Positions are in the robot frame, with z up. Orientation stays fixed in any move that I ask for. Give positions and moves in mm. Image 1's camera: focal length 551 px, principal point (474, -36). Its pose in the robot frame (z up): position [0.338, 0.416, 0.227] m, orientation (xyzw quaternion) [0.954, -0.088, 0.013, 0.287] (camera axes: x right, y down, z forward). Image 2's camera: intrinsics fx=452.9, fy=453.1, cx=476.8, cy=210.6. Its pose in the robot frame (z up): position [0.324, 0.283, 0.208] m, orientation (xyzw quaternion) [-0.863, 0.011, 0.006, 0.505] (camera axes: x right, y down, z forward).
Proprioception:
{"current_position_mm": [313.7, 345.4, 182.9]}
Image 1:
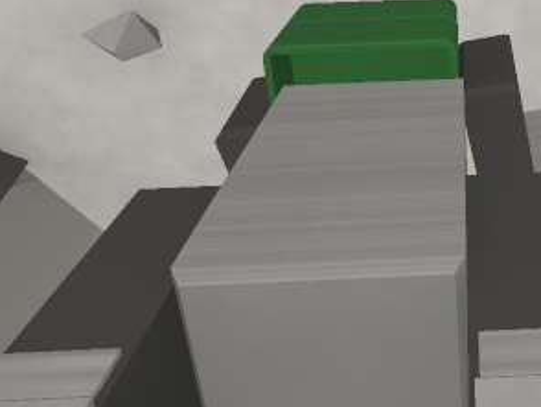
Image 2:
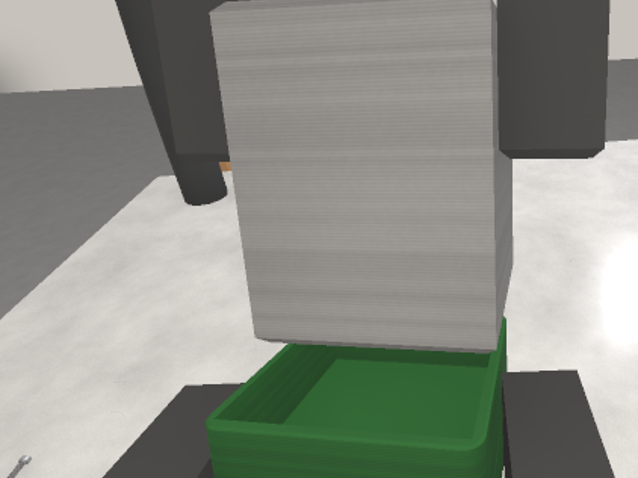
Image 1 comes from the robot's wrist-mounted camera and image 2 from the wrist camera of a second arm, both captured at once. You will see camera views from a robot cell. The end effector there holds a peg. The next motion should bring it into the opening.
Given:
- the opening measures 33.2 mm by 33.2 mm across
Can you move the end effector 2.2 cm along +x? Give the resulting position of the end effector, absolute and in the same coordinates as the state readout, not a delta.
[335.7, 345.4, 182.9]
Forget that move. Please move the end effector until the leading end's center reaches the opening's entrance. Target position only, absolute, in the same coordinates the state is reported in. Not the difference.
[309.4, 342.8, 174.0]
